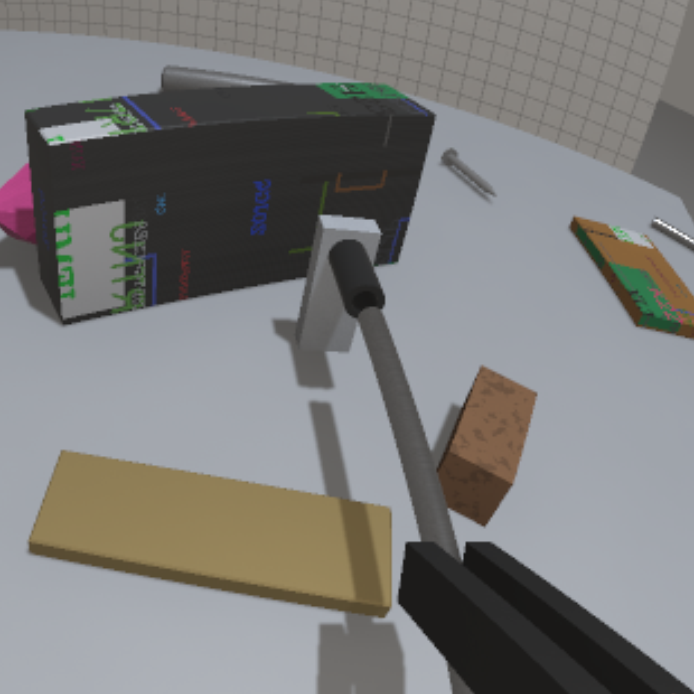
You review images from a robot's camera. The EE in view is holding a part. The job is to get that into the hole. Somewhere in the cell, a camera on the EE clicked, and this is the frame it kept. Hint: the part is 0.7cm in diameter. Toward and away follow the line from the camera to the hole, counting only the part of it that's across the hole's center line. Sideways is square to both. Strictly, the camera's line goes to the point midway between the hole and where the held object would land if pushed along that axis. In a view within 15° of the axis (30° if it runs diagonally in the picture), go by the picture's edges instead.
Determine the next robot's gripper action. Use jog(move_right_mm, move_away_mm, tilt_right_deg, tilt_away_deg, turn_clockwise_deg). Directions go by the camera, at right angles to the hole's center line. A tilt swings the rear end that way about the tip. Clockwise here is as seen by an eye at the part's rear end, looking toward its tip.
jog(-0.1, 0.2, 0, 0, 0)
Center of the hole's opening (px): [364, 302]
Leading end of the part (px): [370, 317]
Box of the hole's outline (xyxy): [351, 291, 378, 313]
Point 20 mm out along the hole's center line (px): [382, 350]
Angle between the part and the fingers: 38.5°
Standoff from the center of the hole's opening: 6.9 mm
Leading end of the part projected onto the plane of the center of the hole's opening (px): [364, 301]
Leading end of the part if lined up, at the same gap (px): [370, 318]
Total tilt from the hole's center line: 0.0°
